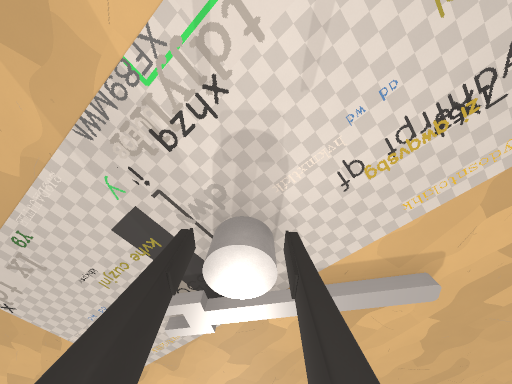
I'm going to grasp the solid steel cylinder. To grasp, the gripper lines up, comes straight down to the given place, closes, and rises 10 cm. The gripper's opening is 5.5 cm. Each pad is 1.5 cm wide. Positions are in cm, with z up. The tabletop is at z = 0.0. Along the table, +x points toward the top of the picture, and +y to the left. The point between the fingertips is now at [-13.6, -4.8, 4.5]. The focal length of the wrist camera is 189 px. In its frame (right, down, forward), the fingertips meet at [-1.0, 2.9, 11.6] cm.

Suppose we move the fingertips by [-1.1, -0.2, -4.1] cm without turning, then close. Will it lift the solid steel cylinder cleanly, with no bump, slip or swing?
No

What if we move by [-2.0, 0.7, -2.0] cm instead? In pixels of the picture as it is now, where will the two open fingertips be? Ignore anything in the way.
[197, 242] and [270, 244]

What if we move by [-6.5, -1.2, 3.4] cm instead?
[212, 363] and [305, 366]

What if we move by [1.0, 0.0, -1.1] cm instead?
[198, 214] and [283, 216]

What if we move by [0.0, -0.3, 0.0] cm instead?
[199, 238] and [289, 240]

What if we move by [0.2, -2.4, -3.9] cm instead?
[239, 204] and [308, 206]

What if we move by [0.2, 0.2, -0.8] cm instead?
[195, 228] and [280, 230]

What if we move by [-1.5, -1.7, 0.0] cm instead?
[224, 256] and [309, 258]

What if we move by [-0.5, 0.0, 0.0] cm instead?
[195, 244] and [283, 246]
